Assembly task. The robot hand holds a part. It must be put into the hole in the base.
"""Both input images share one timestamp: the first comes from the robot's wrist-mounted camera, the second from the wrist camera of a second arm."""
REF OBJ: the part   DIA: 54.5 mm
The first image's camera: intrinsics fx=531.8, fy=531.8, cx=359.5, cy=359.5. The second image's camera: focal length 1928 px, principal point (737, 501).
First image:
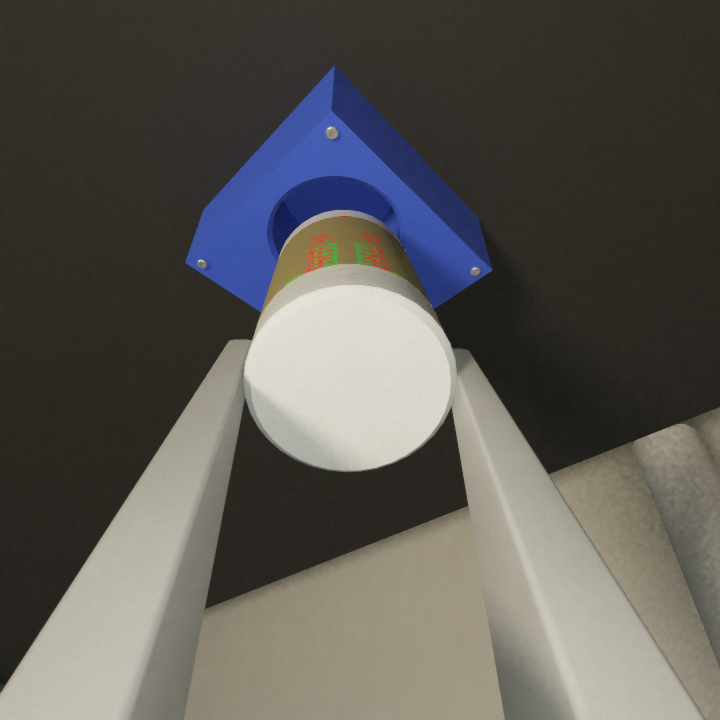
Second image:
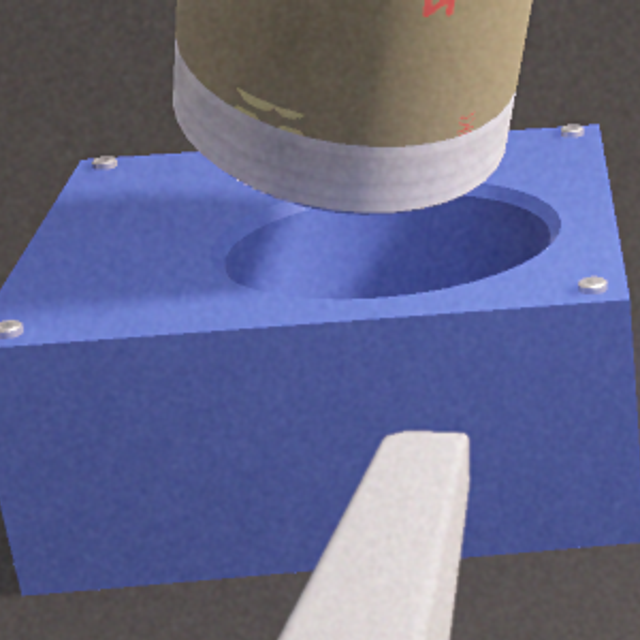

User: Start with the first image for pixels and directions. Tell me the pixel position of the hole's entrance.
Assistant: (336, 239)
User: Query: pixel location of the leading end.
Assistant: (343, 275)
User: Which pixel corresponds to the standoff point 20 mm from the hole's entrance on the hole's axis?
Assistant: (335, 268)
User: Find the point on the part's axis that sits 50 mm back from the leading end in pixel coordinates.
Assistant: (346, 321)
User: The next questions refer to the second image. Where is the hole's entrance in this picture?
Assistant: (387, 235)
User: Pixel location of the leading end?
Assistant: (342, 123)
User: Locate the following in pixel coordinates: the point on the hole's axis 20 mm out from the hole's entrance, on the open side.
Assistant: (373, 121)
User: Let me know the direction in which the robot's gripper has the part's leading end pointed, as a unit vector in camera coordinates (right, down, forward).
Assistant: [-0.23, 0.71, 0.67]
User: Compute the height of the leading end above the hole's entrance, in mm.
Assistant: 19.8 mm
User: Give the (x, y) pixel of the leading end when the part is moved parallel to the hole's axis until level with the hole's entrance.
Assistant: (357, 236)
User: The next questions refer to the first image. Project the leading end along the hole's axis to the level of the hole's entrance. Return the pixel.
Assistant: (344, 247)
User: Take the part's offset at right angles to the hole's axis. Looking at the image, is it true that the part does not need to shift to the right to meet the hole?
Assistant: Yes
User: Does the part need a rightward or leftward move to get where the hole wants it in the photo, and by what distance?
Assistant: Leftward, 3.5 mm
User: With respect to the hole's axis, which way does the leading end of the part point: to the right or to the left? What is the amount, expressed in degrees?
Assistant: left, 1 degree
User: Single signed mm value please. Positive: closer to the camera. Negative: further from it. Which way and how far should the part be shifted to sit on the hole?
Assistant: 3.8
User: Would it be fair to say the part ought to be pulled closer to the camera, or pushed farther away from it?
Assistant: pulled
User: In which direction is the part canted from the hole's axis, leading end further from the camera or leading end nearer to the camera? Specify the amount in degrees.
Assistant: further, 22 degrees
